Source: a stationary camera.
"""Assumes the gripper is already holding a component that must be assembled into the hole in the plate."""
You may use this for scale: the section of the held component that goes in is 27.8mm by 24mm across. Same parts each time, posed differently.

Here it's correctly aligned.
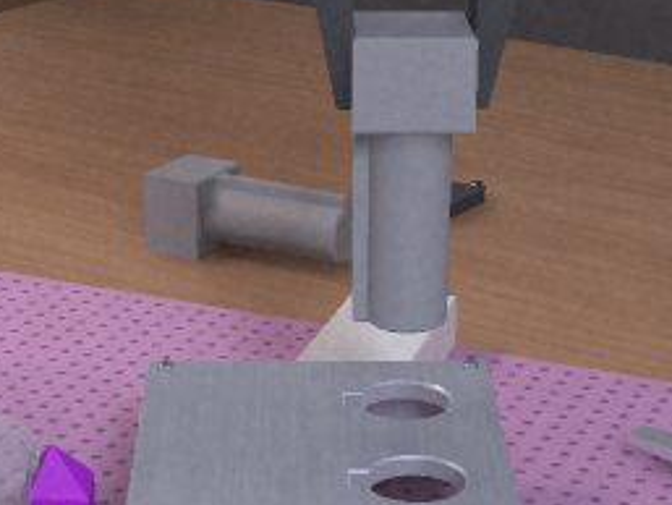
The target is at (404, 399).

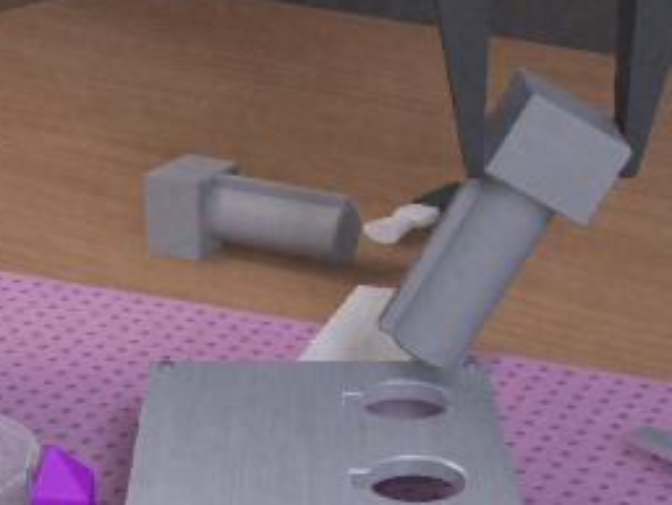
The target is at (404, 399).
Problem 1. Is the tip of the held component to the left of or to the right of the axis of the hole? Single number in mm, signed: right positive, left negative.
4.5
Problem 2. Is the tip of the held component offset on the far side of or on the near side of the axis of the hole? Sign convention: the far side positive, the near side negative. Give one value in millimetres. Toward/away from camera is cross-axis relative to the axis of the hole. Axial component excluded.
19.7
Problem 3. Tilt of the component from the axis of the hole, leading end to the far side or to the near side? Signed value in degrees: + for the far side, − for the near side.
-2.7
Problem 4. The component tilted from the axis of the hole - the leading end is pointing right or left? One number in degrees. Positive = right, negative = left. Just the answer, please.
-29.8
